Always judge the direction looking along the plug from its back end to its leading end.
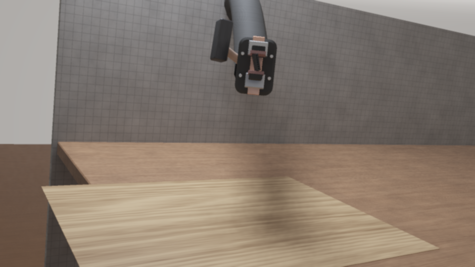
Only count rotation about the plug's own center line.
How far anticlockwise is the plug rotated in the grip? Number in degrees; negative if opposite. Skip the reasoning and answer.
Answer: -16
